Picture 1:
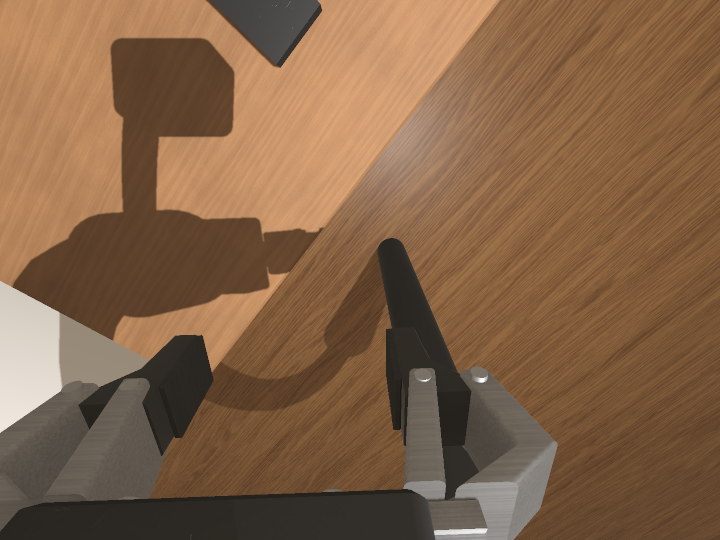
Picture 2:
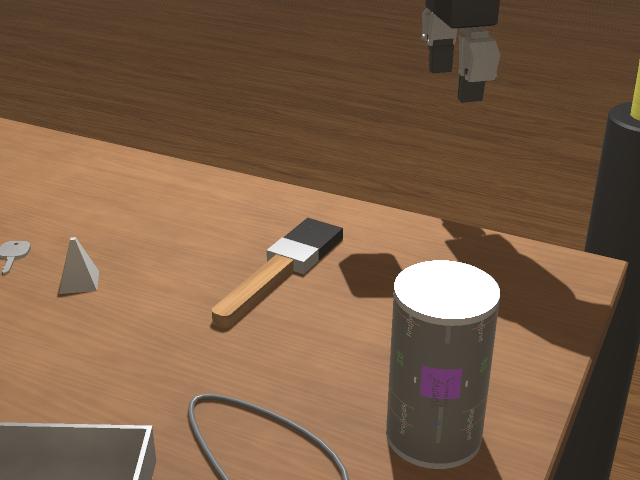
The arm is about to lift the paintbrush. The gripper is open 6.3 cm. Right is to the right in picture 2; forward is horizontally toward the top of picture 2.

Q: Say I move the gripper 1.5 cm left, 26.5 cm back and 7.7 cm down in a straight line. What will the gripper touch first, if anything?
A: The can
